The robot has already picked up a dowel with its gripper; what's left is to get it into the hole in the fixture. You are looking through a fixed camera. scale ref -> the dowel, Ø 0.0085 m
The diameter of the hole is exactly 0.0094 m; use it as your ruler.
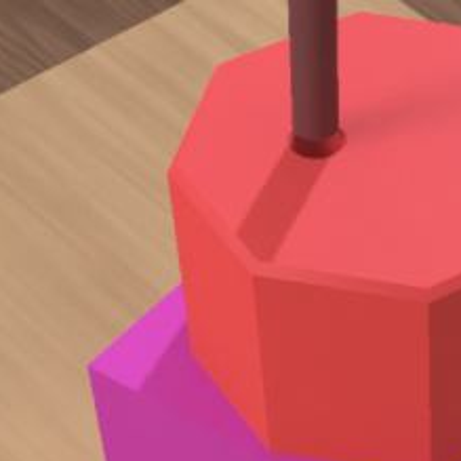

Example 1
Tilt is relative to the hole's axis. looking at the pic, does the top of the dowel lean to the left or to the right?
right
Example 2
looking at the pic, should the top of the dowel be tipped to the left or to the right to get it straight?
left
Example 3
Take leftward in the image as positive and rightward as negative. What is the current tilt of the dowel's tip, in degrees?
2°
